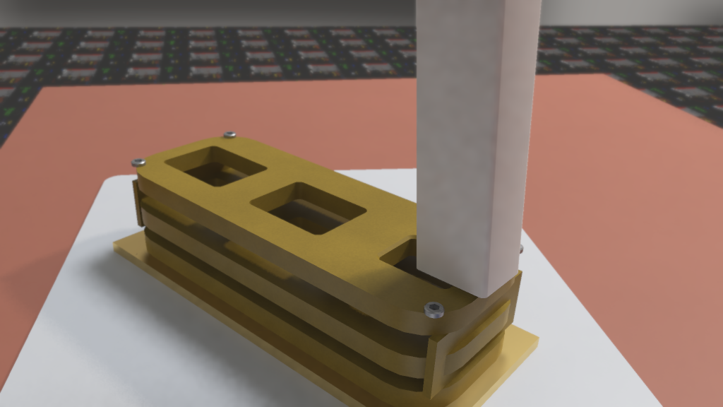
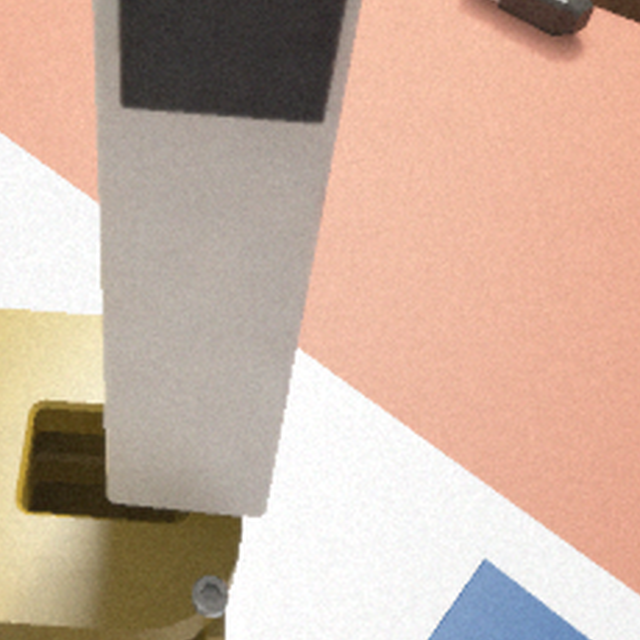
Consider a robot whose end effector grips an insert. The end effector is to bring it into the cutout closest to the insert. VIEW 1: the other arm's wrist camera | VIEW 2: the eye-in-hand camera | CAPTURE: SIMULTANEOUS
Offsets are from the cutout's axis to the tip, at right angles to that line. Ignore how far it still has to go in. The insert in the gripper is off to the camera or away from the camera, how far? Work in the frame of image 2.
Away from the camera, 1 mm.
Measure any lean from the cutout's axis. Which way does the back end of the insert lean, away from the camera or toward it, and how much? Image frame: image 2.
Toward the camera, 4 degrees.
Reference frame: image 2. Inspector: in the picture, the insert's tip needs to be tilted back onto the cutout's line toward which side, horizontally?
Left
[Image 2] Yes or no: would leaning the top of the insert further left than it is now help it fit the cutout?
no
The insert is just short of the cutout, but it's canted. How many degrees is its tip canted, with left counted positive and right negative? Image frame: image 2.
-3°
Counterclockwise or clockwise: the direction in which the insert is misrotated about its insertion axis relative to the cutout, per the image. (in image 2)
clockwise
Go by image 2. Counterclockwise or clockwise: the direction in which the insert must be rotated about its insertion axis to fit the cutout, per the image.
counterclockwise
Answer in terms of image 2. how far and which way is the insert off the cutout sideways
14 mm right
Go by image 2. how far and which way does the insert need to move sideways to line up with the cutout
14 mm left
